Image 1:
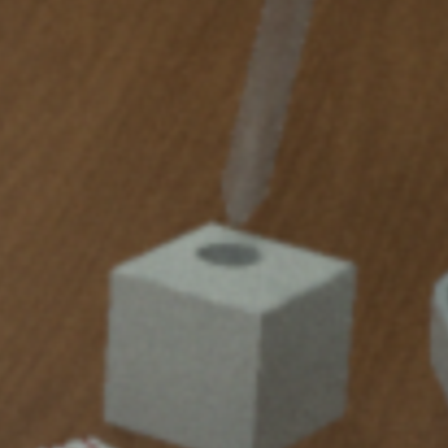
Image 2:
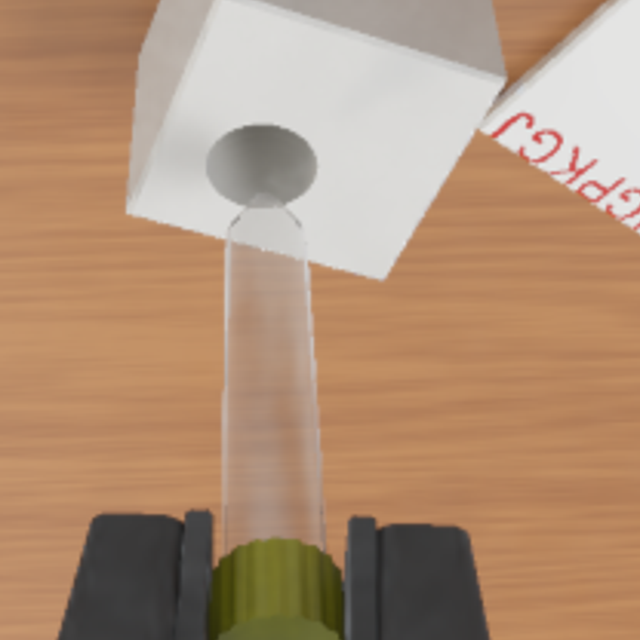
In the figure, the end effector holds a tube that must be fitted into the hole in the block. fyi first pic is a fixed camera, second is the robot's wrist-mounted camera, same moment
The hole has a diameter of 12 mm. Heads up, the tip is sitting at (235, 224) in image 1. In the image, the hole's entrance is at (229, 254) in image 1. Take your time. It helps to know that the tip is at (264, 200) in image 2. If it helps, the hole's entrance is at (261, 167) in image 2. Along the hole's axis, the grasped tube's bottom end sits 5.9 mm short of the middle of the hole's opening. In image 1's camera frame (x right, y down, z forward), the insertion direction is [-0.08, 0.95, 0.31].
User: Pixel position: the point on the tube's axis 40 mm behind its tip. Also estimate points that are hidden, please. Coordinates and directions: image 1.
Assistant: (285, 18)
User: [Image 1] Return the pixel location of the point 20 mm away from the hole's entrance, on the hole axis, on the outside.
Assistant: (237, 149)
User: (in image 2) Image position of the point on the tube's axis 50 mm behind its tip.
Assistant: (274, 553)
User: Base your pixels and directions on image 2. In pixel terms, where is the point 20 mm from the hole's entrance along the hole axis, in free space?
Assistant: (262, 301)
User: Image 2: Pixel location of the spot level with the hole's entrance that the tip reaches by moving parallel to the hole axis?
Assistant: (264, 162)
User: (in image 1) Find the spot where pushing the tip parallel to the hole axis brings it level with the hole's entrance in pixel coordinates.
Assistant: (232, 256)
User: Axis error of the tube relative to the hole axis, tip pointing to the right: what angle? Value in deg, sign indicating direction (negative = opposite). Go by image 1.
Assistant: -9
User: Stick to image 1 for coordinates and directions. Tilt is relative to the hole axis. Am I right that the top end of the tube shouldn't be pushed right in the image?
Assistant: Yes
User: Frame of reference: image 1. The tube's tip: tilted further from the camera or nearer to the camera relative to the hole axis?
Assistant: further
